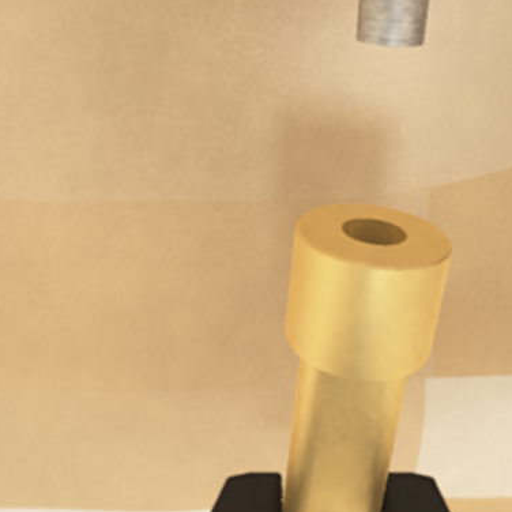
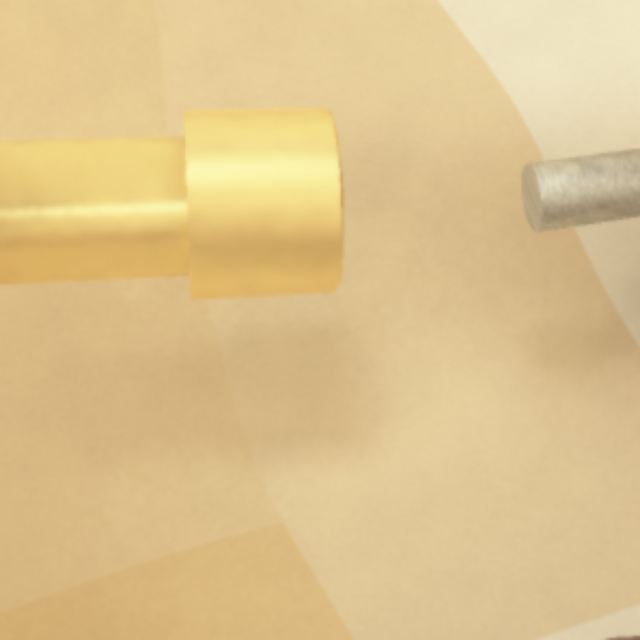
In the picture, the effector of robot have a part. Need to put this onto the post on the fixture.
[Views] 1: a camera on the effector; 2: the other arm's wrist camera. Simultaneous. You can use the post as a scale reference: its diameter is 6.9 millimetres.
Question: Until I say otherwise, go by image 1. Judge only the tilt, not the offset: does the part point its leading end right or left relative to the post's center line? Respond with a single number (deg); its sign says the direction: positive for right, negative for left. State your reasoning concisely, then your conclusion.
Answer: Leading end at (374, 231)
30 mm back along its center line: (340, 440)
If it were straight, that would be at (354, 427)
The difference has a component of 12.0 px left
At about 7.54 px/mm, that's 12.0 / 7.54 = 1.6 mm
Its back end leans asin(1.6 / 30) = 3° that way, so its leading end points right
=> 3
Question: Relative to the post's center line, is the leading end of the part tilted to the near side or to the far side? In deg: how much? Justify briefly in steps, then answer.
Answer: Leading end at (374, 231)
30 mm back along its center line: (340, 440)
If it were straight, that would be at (354, 427)
The difference has a component of 15.2 px to the near side
At about 6.0 px/mm, that's 15.2 / 6.0 = 2.5 mm
Its back end leans asin(2.5 / 30) = 5° that way, so its leading end points to the far side
=> 5 degrees to the far side
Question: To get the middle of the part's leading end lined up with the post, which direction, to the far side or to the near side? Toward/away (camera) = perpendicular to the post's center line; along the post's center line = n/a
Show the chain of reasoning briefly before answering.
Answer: Image 1: leading end at (374, 231), post at (389, 41)
Image 2: leading end at (332, 199), post at (531, 197)
Let g be the gap along the axis, d the offset away from image 1's camera, and s the offset to the right in image 1
s ≈ 0.3 mm
In image 1 it looks 20.4 mm out along the axis: 0.99 g - 0.14 d = 20.4
In image 2 it looks -2.5 mm across the axis (down is positive): 0.78 d + 0.62 s = -2.5
Solving: g = 20.1 mm, d = -3.4 mm
=> Far side
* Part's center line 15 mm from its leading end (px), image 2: (170, 206)
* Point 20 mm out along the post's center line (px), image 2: (334, 225)
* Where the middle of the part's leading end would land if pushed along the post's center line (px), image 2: (534, 172)
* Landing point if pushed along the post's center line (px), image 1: (392, 46)
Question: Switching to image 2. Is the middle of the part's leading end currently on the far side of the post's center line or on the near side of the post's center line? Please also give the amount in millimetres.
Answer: 2.4 mm to the near side
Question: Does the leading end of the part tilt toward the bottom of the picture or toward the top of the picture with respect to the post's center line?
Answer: Down
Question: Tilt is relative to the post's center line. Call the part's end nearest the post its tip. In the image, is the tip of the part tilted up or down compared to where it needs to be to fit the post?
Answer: down
